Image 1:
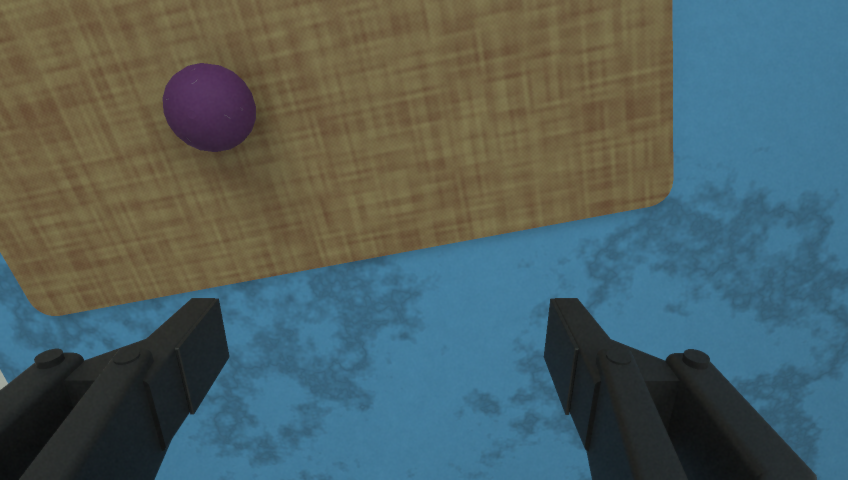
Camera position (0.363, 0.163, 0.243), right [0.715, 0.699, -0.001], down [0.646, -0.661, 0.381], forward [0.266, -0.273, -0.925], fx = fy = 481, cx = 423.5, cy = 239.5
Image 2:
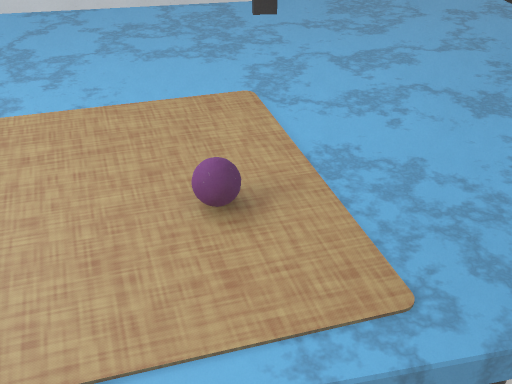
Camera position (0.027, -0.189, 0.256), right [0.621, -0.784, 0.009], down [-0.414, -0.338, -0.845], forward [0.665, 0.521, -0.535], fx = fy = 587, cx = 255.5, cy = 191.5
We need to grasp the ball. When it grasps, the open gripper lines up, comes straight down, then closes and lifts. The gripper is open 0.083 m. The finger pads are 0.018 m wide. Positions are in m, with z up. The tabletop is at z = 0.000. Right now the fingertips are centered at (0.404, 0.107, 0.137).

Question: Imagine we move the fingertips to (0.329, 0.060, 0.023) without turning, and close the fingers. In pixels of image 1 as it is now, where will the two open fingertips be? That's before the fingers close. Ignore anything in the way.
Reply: (125, 158) and (305, 158)

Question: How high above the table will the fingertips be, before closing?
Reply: 0.023 m

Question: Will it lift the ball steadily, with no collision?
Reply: No

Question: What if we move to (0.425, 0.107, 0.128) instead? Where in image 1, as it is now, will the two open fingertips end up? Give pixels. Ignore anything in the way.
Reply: (296, 354) and (586, 354)

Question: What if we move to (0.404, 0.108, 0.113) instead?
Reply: (256, 283) and (531, 283)
